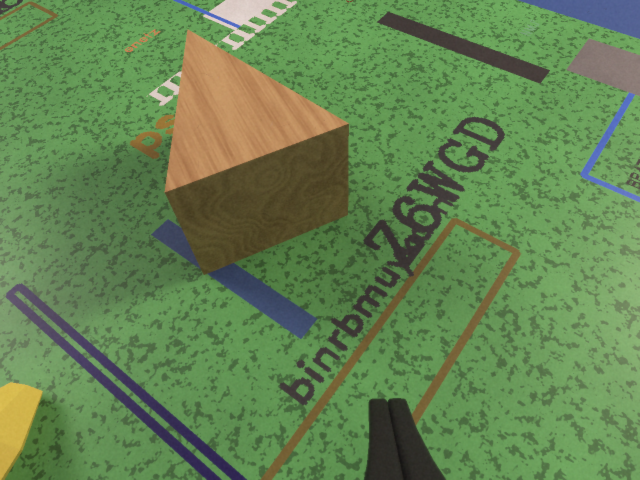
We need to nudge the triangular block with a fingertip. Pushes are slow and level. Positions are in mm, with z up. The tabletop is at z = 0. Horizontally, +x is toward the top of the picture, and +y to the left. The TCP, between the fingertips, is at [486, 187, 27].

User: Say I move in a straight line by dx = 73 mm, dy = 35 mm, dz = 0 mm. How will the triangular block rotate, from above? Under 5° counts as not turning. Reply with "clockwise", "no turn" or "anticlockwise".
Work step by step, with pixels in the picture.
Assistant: The push goes from [387, 408] to [254, 166].
In the picture, it goes mostly up.
The center of mass is at [244, 158]. Projected to the push's height, it's at [241, 145].
The push's line passes through the center of mass.
Pushing up, through the center of mass, slides it with almost no turn.
Answer: no turn

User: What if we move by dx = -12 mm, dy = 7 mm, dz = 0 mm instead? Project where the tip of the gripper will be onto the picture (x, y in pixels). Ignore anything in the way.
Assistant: [356, 467]

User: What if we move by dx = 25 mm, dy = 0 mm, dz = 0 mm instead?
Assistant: [379, 307]

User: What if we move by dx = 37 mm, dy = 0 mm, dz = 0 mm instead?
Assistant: [376, 264]
